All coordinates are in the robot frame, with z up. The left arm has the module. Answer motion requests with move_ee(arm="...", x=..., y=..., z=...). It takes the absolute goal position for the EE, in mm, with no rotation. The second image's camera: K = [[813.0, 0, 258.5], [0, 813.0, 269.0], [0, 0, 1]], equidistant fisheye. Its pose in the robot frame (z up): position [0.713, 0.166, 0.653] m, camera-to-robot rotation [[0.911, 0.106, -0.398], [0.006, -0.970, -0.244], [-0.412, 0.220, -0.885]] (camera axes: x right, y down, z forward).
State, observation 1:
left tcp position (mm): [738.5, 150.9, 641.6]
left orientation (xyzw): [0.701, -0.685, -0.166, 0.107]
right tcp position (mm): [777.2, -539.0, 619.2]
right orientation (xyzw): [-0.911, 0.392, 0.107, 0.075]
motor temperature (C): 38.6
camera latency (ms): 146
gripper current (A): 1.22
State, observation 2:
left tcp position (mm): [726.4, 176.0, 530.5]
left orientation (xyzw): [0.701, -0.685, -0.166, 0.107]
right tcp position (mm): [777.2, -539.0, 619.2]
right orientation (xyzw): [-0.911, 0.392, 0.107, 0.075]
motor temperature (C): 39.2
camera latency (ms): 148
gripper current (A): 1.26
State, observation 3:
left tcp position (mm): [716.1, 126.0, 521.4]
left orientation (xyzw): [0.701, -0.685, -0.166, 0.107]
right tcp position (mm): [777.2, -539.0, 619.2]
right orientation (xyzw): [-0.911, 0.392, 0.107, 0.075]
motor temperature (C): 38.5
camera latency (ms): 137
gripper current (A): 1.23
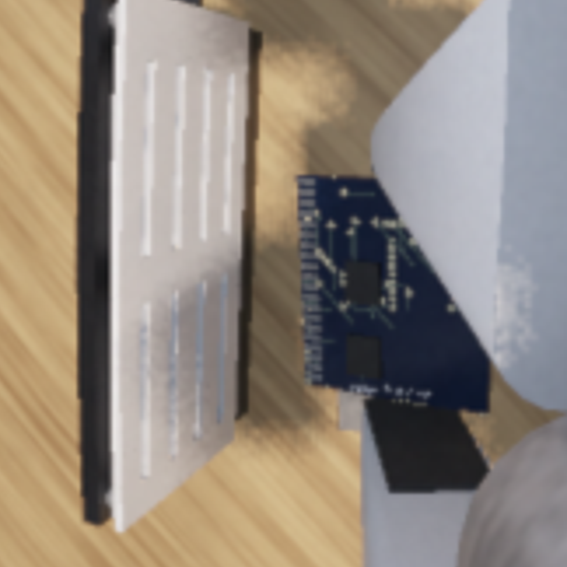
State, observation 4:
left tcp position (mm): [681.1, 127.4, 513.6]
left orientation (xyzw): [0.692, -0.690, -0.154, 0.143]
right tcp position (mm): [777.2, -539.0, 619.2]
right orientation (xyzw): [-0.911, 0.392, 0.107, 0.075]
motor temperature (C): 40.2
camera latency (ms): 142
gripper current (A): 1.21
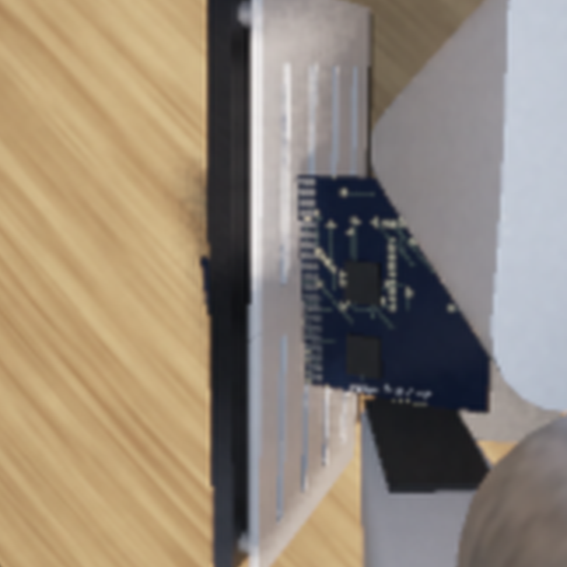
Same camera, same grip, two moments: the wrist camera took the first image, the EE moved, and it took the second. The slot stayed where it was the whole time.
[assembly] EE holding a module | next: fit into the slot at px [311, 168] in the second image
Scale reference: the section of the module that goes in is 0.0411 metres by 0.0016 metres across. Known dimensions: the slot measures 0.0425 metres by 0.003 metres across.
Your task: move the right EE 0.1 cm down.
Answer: move_ee(arm="right", x=777.2, y=-539.0, z=618.2)
